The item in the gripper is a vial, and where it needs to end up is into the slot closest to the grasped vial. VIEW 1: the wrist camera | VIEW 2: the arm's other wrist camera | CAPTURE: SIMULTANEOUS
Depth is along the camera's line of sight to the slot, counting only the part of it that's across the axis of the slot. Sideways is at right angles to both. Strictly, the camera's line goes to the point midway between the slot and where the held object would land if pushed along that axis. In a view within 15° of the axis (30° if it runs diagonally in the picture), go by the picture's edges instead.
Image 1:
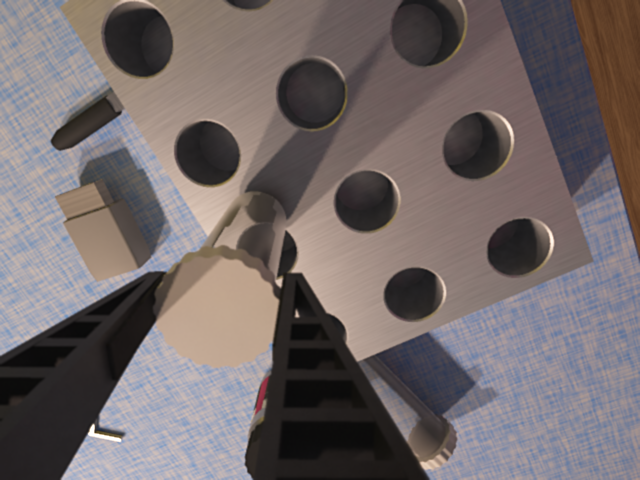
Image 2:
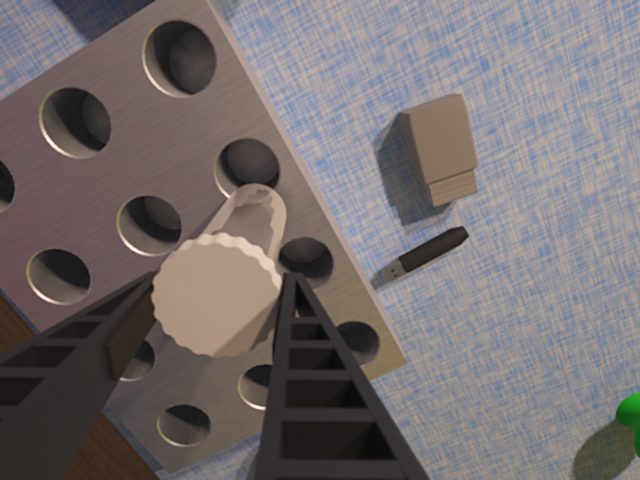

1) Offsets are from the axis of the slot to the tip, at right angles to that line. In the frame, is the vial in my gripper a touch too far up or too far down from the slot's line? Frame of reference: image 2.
down
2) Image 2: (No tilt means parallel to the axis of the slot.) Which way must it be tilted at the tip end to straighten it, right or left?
left
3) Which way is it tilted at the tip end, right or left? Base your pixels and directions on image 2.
right
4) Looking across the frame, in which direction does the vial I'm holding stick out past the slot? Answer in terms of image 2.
To the right.
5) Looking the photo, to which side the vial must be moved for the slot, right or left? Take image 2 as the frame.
Left
